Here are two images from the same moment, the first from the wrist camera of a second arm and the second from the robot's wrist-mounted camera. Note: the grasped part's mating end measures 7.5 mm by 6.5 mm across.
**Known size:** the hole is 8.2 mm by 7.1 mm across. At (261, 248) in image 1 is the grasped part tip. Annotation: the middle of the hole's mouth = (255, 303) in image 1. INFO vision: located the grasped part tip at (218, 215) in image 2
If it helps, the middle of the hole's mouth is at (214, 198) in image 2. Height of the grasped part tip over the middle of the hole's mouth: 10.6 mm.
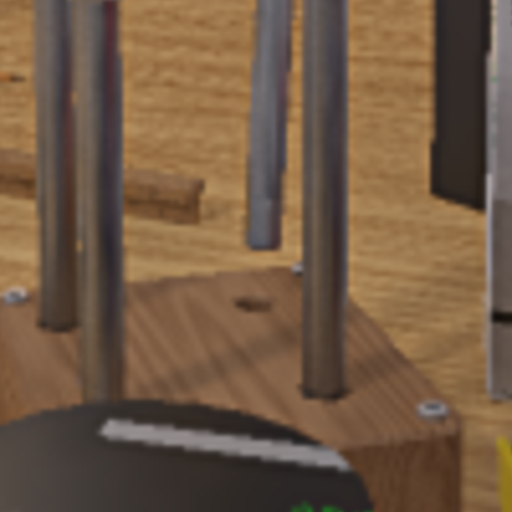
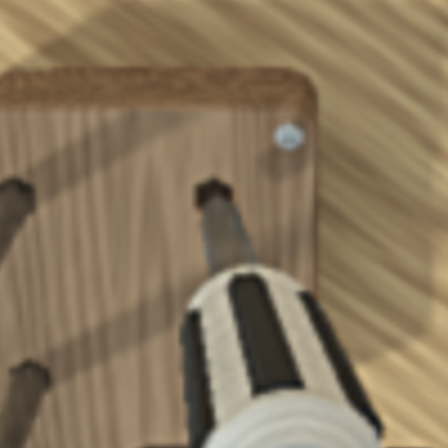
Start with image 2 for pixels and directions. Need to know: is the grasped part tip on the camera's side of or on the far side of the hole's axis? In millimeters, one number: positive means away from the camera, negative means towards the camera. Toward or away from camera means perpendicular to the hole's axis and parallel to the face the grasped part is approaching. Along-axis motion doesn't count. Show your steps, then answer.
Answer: Image 2: tip at (218, 215), hole at (214, 198)
Image 1: tip at (261, 248), hole at (255, 303)
Let g be the gap along the axis, d the offset away from image 2's camera, and s the offset to the right in image 2
s ≈ 1.3 mm
In image 2 it looks 2.7 mm out along the axis: 0.35 g + 0.94 d - 0.01 s = 2.7
In image 1 it looks 10.2 mm out along the axis: 0.93 g - 0.38 d + 0.04 s = 10.2
Solving: g = 10.5 mm, d = -1.0 mm
Answer: -1.0
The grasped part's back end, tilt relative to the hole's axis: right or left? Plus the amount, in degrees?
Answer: right, 4°
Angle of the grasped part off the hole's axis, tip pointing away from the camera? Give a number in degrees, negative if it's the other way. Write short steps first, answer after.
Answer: Tip at (218, 215)
50 mm back along its center line: (234, 274)
If it were straight, that would be at (196, 336)
The difference has a component of 65.1 px towards the camera
At about 6.22 px/mm, that's 65.1 / 6.22 = 10.5 mm
Its back end leans asin(10.5 / 50) = 12° that way, so its tip points away from the camera
Answer: +12
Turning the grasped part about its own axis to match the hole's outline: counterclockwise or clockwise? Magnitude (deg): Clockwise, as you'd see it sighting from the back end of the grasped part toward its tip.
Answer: Unclear from this view: somewhere between 9° clockwise and 19° counterclockwise. A closer look or another angle would help.
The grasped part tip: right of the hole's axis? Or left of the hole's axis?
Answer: right
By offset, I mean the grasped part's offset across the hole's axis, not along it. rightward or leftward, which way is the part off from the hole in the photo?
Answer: rightward
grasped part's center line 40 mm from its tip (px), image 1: (272, 40)
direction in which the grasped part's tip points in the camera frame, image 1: [-0.06, 1.00, -0.06]
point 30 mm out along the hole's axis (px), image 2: (202, 260)
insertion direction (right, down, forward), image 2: [0.00, -0.39, 0.92]
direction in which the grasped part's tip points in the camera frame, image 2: [-0.12, -0.21, 0.97]
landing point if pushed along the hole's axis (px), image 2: (222, 195)
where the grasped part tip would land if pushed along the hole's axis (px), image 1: (261, 301)
